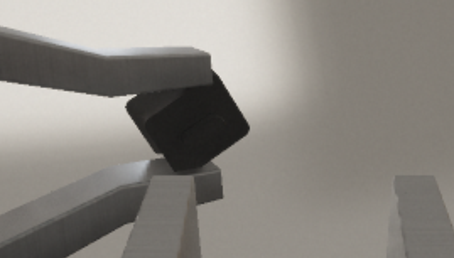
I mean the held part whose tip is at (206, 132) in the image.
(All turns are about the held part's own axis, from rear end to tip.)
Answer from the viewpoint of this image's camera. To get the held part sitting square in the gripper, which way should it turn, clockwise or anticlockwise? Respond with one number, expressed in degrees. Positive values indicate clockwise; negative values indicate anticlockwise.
+27
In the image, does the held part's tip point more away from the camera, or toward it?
toward
